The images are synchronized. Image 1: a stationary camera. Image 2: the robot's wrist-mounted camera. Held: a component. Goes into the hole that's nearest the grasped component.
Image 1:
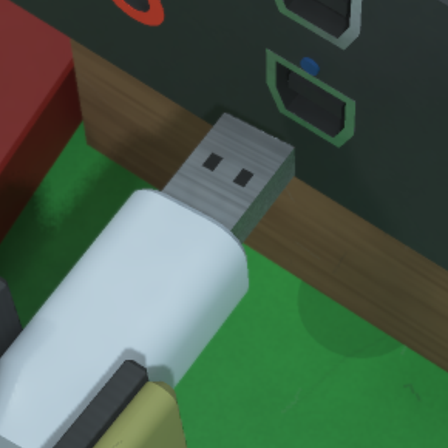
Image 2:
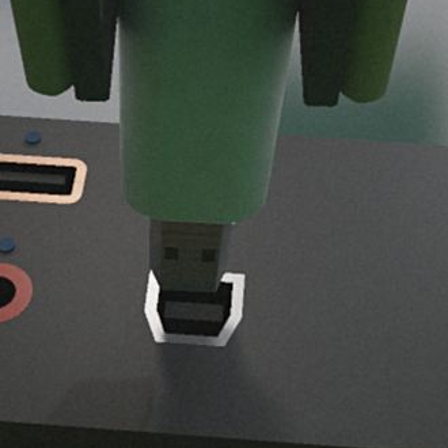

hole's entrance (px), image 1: [310, 102]
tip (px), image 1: [262, 150]
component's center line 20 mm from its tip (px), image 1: [145, 299]
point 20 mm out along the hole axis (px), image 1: [188, 247]
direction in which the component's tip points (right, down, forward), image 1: [0.55, -0.74, 0.39]
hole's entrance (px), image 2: [193, 307]
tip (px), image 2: [187, 264]
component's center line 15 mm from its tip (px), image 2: [196, 153]
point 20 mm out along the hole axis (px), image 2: [194, 177]
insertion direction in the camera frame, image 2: [-0.02, 0.51, 0.86]
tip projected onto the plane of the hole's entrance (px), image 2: [188, 306]
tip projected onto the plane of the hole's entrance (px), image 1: [304, 99]

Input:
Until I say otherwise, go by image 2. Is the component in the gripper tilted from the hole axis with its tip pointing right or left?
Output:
left

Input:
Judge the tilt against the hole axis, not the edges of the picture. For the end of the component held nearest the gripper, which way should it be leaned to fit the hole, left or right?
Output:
left

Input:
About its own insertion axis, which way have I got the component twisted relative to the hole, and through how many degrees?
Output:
Counterclockwise, through 4 degrees.

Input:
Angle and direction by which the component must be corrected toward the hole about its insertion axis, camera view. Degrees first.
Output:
4° clockwise

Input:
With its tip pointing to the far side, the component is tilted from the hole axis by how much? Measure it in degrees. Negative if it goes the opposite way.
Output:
-2

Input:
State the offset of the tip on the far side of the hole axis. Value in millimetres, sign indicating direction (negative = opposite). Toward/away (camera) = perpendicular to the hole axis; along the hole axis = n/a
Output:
0.1

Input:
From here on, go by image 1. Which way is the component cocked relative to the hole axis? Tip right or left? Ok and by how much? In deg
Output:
left, 2 degrees

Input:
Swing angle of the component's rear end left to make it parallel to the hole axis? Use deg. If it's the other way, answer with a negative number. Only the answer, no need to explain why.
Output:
2
